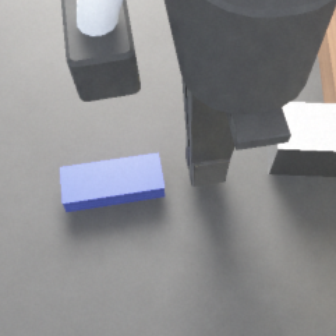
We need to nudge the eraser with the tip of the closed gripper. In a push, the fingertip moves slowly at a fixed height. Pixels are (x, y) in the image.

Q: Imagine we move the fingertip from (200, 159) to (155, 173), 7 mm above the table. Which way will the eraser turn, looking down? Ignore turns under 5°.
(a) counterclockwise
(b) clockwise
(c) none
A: c

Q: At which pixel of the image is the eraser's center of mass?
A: (112, 182)
